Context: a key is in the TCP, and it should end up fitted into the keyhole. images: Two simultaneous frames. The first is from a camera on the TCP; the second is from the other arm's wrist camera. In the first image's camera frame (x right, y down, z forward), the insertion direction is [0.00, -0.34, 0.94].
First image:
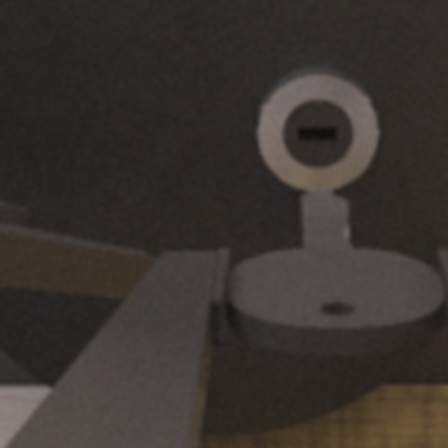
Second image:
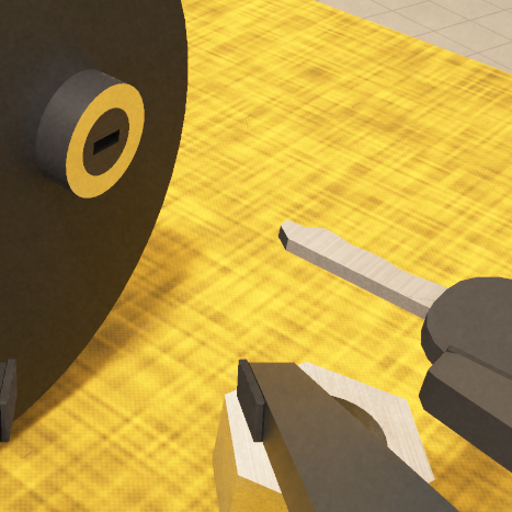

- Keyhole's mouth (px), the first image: (318, 134)
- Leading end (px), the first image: (324, 196)
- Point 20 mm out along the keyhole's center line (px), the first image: (321, 164)
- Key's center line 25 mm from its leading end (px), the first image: (329, 253)
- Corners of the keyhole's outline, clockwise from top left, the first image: (298, 127), (337, 127), (337, 141), (298, 141)
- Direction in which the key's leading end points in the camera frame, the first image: [0.00, -0.34, 0.94]
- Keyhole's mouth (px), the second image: (106, 142)
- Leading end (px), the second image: (282, 228)
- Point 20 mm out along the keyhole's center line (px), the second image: (195, 185)
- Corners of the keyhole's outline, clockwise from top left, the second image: (93, 142), (119, 128), (118, 141), (92, 155)
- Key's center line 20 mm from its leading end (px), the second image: (392, 281)
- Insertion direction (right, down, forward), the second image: [-0.75, -0.47, 0.47]
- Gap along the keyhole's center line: 37.6 mm
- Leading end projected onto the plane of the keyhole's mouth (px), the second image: (106, 142)
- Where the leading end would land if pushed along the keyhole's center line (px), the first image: (318, 134)
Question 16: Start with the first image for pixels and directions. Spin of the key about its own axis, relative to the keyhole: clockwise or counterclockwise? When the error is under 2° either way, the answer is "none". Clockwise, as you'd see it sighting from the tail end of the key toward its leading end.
none
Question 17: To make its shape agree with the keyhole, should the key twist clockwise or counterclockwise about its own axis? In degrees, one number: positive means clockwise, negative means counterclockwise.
0.0
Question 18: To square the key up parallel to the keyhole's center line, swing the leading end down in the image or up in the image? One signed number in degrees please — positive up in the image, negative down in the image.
0.0
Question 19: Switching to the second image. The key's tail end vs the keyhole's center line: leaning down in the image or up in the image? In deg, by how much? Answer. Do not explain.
0.0°
